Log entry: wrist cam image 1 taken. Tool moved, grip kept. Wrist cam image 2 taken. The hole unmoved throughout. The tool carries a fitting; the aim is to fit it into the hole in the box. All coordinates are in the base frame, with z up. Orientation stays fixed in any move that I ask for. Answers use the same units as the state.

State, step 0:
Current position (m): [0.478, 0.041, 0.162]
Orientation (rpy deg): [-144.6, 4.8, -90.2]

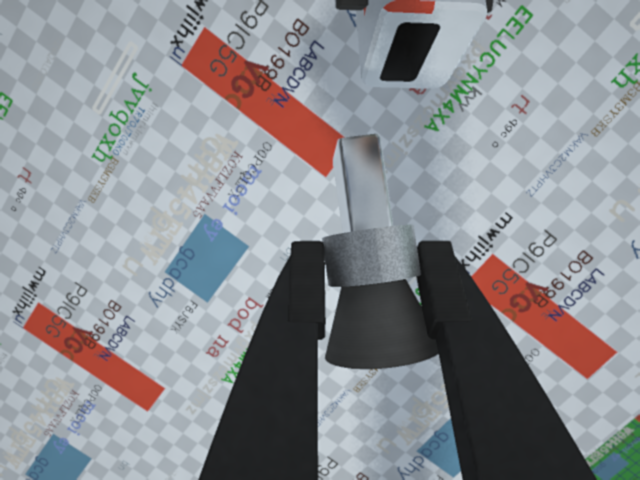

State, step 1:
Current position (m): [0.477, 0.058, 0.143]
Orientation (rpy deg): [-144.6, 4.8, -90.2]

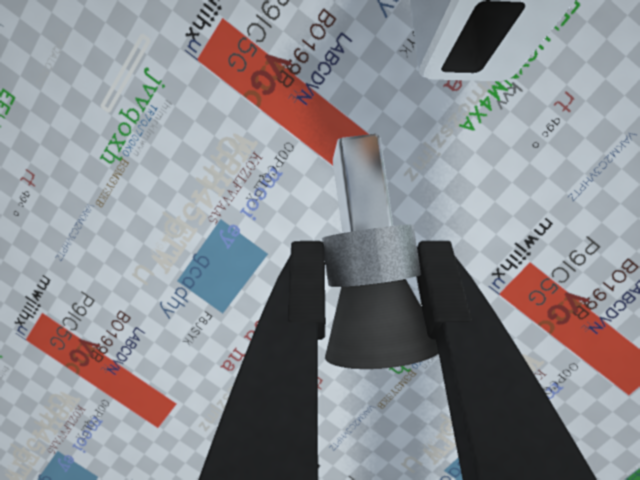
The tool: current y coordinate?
0.058 m

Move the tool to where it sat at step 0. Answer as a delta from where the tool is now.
[0.001, -0.017, 0.019]
